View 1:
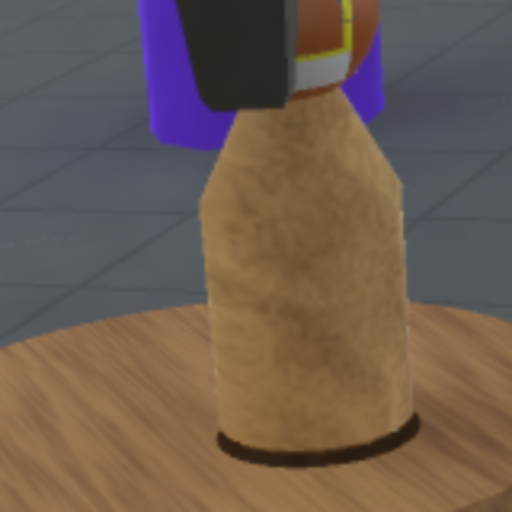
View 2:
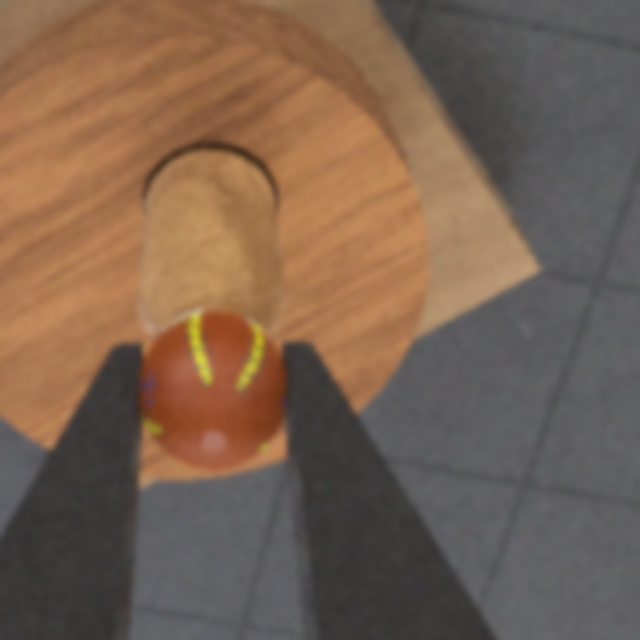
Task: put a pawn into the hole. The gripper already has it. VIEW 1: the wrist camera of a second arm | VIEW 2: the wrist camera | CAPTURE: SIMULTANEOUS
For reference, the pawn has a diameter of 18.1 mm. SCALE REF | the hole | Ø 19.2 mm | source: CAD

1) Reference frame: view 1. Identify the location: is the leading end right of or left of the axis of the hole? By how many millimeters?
0.1 mm left

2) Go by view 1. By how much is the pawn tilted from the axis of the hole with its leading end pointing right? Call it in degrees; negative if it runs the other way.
0
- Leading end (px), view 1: (316, 420)
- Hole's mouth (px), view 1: (317, 430)
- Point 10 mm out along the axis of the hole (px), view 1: (310, 329)
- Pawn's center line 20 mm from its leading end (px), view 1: (300, 213)
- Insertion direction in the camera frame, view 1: [0.14, 0.90, 0.41]
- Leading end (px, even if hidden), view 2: (210, 207)
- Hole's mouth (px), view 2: (210, 203)
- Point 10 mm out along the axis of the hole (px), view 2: (211, 241)
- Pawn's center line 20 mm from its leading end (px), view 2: (211, 290)
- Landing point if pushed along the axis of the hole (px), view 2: (210, 203)
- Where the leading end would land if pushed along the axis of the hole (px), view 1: (316, 429)
